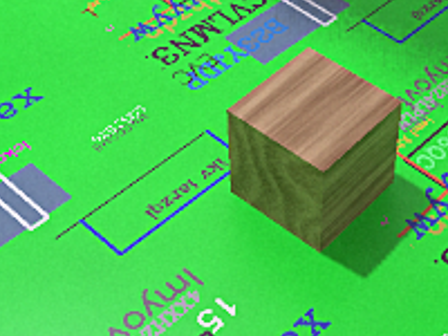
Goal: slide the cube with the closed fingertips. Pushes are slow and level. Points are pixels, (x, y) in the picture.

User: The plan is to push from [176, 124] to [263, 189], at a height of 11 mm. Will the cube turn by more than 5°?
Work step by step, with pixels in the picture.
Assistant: In the picture, it goes mostly right.
The center of mass is at [314, 147]. Projected to the push's height, it's at [313, 168].
The push's line passes below the center of mass.
Pushing right, below the center of mass, turns it counterclockwise.
Answer: Yes
